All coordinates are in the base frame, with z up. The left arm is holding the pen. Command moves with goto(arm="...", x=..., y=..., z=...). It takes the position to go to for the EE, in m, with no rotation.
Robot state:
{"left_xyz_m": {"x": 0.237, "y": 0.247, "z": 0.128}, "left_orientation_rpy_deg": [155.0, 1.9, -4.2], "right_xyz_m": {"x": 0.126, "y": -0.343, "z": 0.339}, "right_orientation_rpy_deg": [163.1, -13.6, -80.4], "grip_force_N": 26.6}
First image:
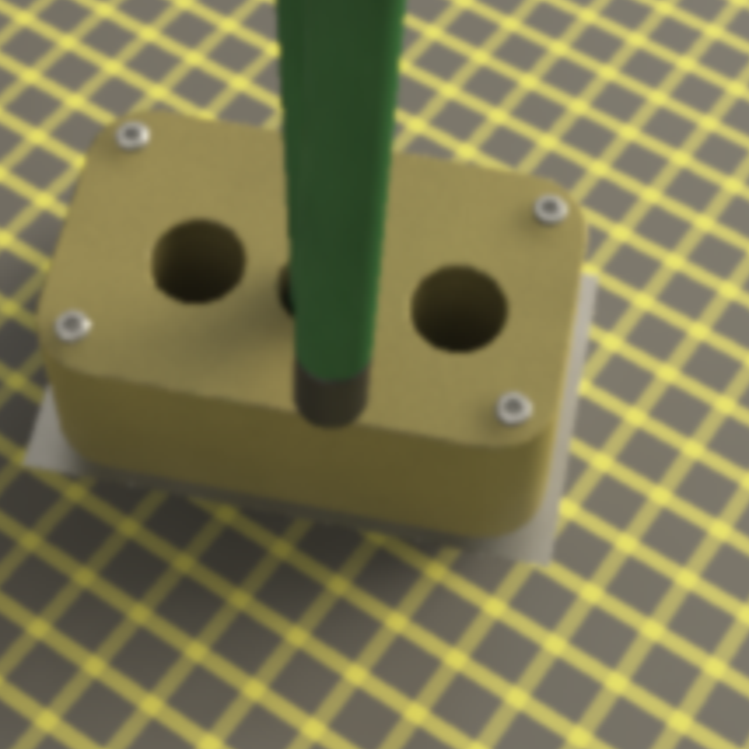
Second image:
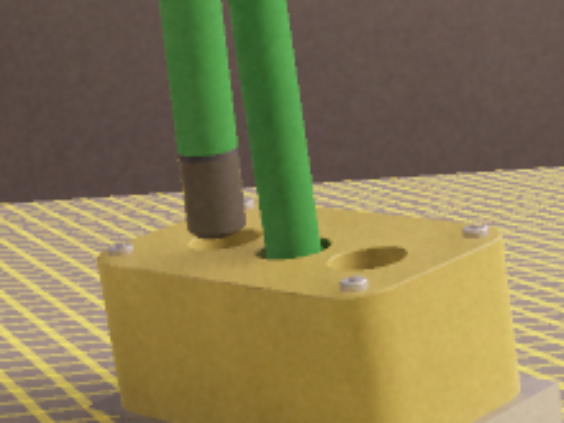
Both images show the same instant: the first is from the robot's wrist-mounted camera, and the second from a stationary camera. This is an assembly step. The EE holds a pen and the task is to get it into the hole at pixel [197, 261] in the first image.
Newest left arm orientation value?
[155.0, 1.9, -4.2]
